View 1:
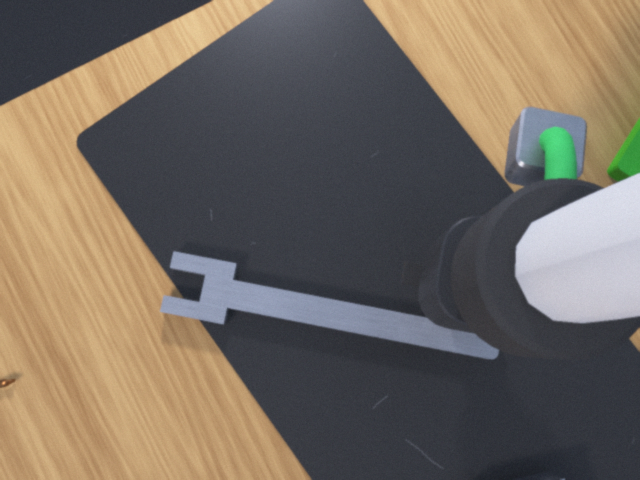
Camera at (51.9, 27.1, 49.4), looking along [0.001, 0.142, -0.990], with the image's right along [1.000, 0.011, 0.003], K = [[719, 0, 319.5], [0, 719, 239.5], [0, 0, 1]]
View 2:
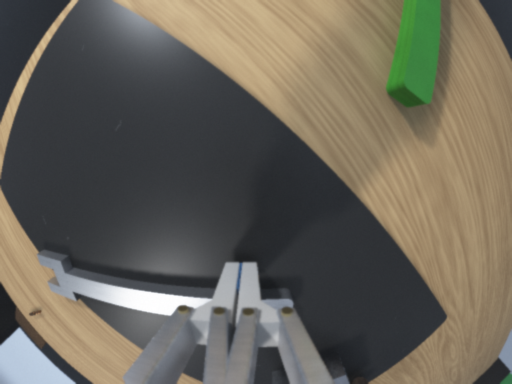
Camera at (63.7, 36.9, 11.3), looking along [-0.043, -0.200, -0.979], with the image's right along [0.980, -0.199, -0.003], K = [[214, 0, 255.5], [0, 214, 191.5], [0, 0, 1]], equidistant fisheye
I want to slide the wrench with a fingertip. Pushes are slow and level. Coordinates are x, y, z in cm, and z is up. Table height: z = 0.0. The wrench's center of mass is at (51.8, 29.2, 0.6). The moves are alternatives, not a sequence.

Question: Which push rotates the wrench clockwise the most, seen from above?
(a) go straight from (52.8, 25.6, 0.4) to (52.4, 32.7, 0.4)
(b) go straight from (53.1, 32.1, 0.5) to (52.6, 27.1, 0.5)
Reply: (b)

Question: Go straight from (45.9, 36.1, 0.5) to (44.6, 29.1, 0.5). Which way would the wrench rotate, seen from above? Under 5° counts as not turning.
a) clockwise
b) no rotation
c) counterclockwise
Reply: c

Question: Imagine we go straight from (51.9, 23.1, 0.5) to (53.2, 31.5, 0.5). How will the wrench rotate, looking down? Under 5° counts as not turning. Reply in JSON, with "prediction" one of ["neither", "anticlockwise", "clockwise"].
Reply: {"prediction": "anticlockwise"}

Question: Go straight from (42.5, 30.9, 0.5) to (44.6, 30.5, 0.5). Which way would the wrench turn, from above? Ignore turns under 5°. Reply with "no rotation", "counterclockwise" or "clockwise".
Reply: no rotation

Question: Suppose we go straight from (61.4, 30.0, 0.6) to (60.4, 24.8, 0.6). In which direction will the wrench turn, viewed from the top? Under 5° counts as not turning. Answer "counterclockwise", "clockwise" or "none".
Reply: clockwise

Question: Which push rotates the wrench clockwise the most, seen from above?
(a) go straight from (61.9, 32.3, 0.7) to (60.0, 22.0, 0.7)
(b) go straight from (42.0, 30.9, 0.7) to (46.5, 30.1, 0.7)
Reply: (a)
